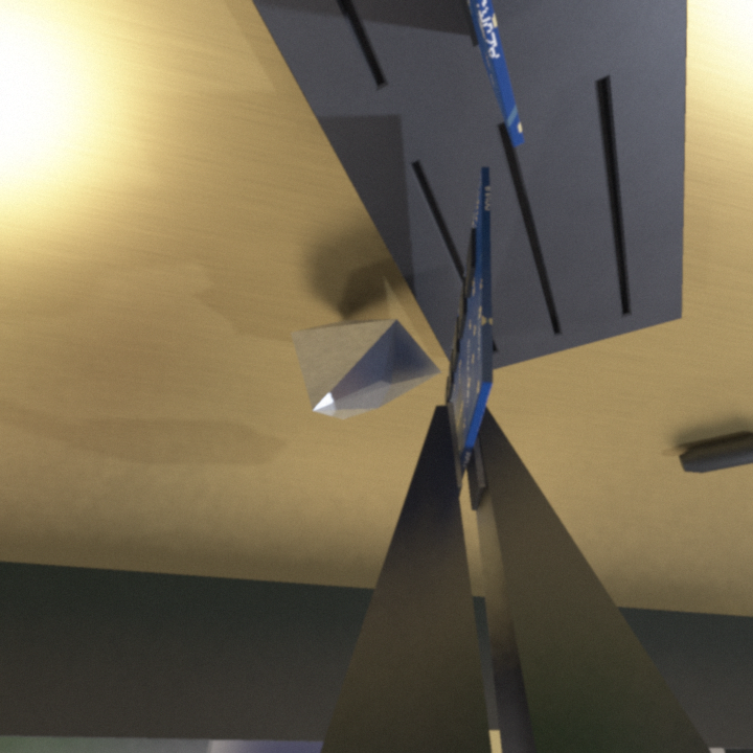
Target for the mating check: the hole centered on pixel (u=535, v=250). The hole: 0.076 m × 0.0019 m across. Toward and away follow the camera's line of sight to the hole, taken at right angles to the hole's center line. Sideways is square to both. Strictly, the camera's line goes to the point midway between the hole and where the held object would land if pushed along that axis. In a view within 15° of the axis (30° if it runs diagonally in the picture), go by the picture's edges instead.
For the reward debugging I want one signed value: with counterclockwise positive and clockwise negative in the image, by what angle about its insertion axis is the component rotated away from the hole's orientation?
-24°

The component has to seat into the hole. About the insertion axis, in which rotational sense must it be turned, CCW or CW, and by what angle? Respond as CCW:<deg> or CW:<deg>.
CCW:24

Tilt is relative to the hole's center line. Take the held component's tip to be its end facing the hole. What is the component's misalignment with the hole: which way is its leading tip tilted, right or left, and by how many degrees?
Right, 8 degrees

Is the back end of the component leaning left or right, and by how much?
Left, 8°

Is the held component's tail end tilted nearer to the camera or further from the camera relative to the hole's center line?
further

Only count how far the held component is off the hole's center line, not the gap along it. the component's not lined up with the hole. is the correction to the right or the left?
to the right

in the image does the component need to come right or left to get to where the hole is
right
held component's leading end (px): (463, 294)
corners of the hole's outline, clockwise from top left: (499, 131), (507, 128), (560, 331), (554, 333)
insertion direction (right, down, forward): [0.00, -0.78, 0.63]
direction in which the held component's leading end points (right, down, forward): [0.11, -0.84, 0.54]
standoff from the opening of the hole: 15.6 mm
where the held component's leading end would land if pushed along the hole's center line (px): (458, 257)
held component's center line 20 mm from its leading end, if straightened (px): (472, 349)
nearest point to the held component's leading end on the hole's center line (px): (547, 286)
